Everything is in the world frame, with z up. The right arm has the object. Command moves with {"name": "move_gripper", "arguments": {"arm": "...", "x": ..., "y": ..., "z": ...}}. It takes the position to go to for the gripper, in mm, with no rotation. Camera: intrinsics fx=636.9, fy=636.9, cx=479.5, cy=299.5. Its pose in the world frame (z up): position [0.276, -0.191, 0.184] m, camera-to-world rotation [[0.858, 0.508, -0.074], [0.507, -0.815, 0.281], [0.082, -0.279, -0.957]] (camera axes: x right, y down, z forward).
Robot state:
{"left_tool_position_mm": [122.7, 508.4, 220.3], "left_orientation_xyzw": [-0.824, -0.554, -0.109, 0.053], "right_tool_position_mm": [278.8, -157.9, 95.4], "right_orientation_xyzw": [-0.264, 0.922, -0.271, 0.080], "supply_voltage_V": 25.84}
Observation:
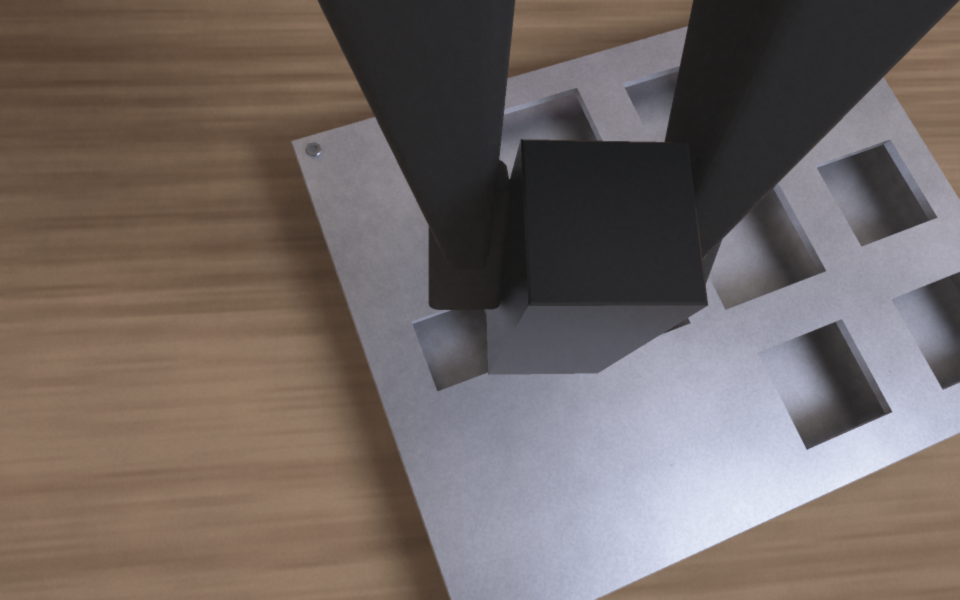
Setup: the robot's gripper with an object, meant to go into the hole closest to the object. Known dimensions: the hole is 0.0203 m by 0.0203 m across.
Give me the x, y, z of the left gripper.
[122.7, 508.4, 220.3]
